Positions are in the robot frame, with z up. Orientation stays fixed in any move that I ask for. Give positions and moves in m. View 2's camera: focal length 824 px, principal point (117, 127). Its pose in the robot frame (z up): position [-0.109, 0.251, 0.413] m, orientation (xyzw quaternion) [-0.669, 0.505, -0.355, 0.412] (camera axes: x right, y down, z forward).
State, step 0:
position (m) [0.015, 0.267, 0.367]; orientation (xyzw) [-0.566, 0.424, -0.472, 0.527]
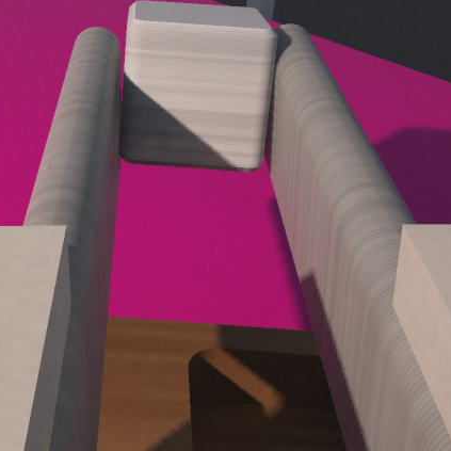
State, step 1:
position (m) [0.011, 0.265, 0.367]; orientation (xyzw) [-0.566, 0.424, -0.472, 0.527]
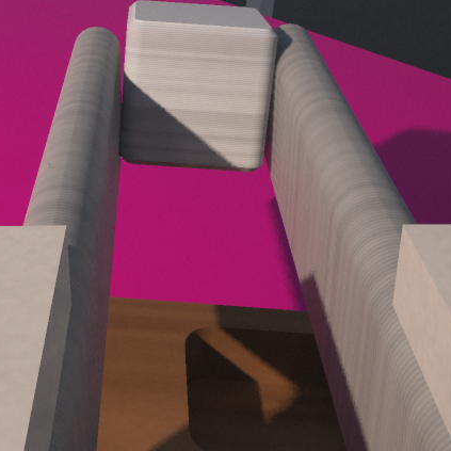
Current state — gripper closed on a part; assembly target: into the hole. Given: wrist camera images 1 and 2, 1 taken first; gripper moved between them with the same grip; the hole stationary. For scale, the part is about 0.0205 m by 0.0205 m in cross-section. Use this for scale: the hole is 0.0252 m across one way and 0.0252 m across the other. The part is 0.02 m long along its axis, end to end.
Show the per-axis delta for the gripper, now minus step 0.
[-0.004, -0.002, 0.000]
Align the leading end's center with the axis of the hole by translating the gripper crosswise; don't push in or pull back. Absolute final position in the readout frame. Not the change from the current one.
[-0.013, 0.246, 0.367]
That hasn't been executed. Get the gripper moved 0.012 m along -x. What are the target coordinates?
[-0.001, 0.265, 0.367]
